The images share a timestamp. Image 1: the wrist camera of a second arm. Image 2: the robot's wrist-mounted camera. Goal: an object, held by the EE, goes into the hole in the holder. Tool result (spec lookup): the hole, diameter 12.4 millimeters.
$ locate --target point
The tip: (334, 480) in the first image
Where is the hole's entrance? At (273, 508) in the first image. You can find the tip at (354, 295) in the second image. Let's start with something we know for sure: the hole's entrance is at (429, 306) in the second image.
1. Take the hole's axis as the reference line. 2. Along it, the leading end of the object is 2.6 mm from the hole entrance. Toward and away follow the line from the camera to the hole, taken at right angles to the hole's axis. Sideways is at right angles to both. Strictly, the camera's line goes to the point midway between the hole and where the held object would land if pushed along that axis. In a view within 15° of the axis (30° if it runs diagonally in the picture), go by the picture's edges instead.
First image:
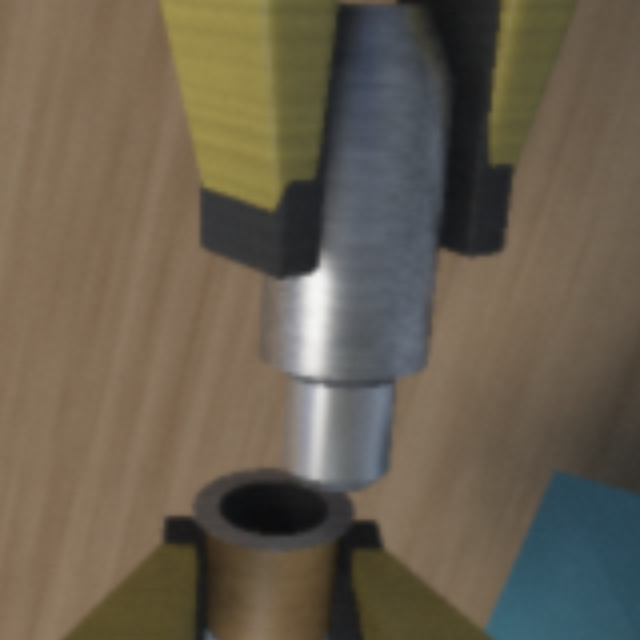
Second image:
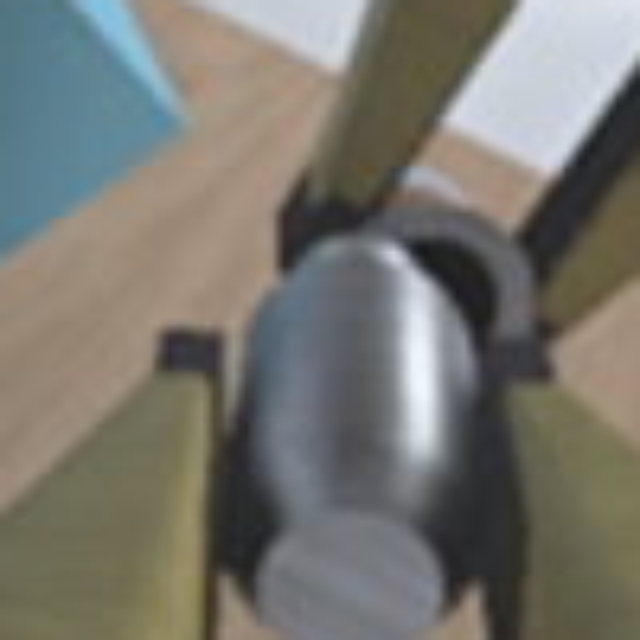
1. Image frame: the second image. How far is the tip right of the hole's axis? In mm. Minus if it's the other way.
-5.5
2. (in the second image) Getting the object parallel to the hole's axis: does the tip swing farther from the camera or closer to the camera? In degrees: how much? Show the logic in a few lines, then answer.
Tip at (354, 295)
30 mm back along its center line: (352, 455)
If it were straight, that would be at (396, 400)
The difference has a component of 34.1 px farther from the camera
At about 13.03 px/mm, that's 34.1 / 13.03 = 2.6 mm
Its rear end leans asin(2.6 / 30) = 5° that way, so its tip points closer to the camera
So: Farther, 5 degrees
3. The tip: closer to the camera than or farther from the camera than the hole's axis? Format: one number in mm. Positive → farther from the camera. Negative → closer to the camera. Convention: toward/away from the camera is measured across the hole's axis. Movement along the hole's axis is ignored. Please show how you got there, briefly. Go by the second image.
The second image: tip at (354, 295), hole at (429, 306)
The first image: tip at (334, 480), hole at (273, 508)
Let g be the gap along the axis, d the offset away from the second image's camera, and s the offset to the right in the second image
s ≈ -5.5 mm
In the second image it looks -3.8 mm out along the axis: 0.29 g + 0.96 d + 0.05 s = -3.8
In the first image it looks 3.4 mm out along the axis: 0.86 g + 0.26 d - 0.43 s = 3.4
Solving: g = 2.5 mm, d = -4.4 mm
So: -4.4
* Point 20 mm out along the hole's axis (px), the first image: (281, 342)
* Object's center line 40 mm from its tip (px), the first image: (360, 105)
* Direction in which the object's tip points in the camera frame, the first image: [-0.03, 0.92, 0.39]
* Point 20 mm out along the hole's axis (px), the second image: (463, 372)
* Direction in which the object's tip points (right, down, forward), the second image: [0.05, -0.46, 0.89]
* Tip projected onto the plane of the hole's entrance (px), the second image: (351, 287)
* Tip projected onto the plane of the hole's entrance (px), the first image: (332, 500)
